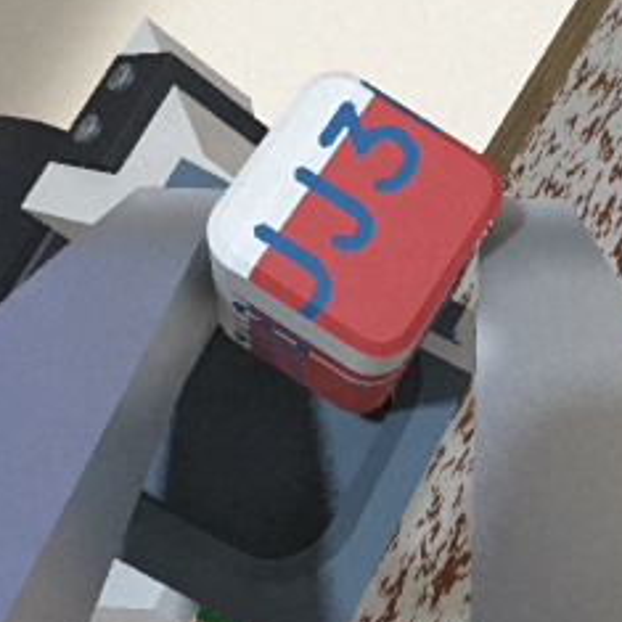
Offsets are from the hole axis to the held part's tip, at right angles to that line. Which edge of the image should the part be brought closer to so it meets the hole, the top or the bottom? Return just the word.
bottom

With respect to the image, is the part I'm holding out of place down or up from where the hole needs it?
up

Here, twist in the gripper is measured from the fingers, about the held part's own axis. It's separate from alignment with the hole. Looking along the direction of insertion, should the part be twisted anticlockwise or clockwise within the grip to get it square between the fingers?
anticlockwise

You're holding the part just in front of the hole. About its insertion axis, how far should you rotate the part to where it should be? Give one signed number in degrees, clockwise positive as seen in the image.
-5°

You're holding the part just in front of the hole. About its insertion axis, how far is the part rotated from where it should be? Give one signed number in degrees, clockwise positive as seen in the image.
+5°

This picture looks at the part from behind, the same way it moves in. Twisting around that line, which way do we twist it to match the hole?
Counterclockwise.

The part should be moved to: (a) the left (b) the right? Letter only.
a

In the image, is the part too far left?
No

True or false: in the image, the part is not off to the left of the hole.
True
